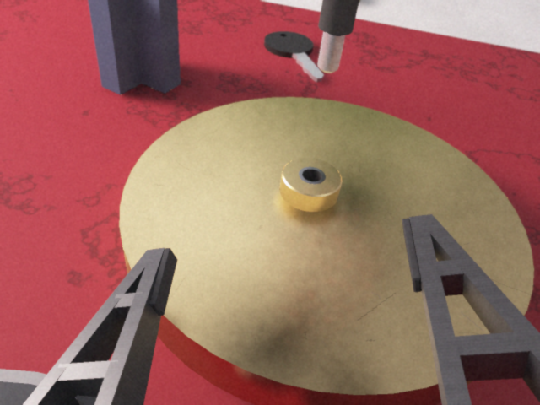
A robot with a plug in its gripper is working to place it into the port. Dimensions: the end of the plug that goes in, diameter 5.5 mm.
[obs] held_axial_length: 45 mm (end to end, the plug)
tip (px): (327, 69)
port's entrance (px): (312, 175)
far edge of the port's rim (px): (313, 169)
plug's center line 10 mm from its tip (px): (334, 32)
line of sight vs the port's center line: 52°

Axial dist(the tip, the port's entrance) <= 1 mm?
no
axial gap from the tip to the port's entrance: 35.4 mm
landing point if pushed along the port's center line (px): (307, 174)

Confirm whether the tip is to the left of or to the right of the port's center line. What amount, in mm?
1.6 mm left

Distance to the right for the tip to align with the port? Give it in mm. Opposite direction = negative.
1.6

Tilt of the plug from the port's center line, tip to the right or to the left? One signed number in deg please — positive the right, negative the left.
0
